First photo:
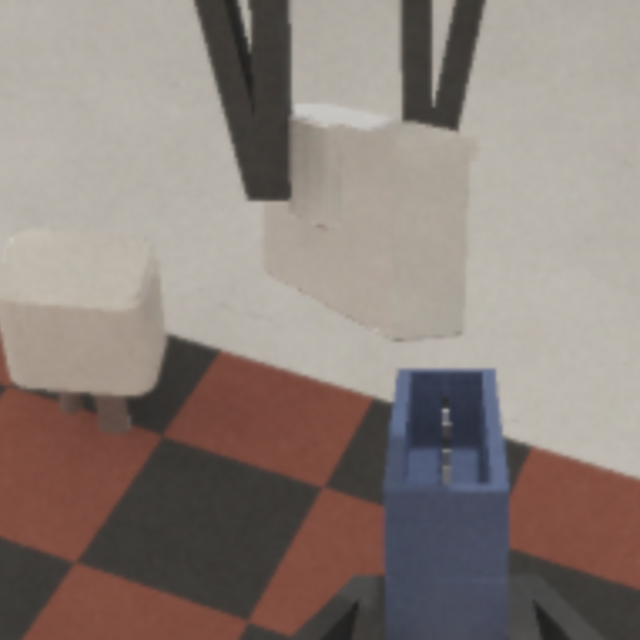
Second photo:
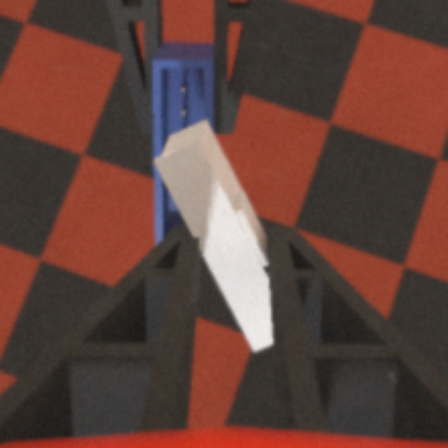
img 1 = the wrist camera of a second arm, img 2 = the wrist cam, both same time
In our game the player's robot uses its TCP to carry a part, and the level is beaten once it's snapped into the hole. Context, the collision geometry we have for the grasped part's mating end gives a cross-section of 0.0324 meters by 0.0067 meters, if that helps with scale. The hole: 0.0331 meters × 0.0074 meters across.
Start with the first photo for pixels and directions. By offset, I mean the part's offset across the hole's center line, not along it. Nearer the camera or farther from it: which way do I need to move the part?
Nearer the camera.
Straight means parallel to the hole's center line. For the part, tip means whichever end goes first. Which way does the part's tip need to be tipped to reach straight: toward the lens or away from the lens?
Away from the lens, by 1.6°.
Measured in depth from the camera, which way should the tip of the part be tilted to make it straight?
Away from the camera
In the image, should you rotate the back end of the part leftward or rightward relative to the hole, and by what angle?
Leftward, 1.7°
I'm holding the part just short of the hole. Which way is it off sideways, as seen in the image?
Left.
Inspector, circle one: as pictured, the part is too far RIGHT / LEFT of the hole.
Left
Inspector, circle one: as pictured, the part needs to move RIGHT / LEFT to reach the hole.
Right
